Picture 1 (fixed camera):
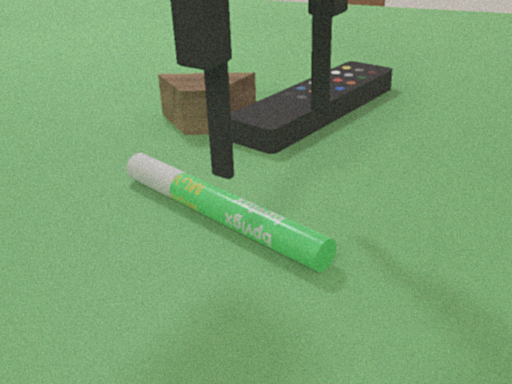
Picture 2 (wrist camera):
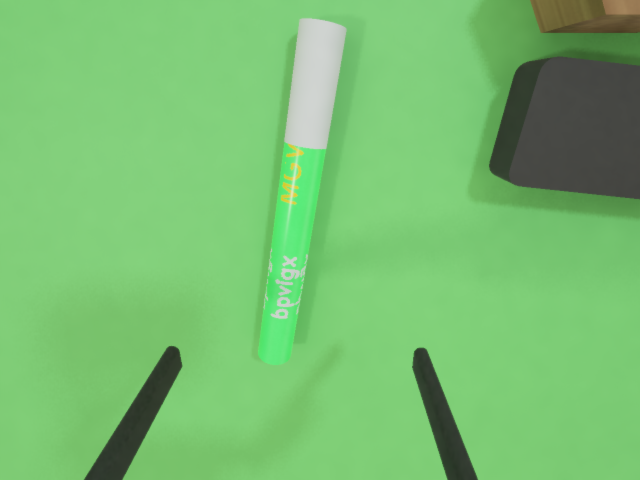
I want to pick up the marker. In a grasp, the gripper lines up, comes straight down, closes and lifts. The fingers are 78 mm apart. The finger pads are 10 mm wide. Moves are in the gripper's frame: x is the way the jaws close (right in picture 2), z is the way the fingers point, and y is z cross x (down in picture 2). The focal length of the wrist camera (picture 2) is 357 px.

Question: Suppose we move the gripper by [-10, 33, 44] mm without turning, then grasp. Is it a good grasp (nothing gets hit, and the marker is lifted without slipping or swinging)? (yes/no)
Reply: yes

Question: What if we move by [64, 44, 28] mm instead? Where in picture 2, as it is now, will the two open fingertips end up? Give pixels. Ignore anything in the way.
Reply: [358, 394] and [530, 395]

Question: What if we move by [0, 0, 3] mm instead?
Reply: [185, 350] and [410, 351]
